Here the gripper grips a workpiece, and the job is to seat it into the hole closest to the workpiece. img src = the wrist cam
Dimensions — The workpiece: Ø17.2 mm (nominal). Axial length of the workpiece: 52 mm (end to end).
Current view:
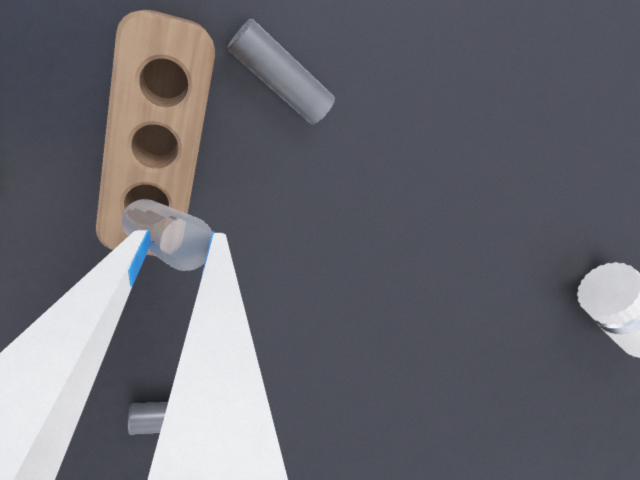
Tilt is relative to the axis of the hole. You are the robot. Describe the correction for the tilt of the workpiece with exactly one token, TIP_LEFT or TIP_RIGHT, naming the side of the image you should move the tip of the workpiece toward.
TIP_RIGHT
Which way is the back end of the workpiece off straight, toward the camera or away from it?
Toward the camera, by 17°.
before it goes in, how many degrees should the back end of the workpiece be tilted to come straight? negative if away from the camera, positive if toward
-17°
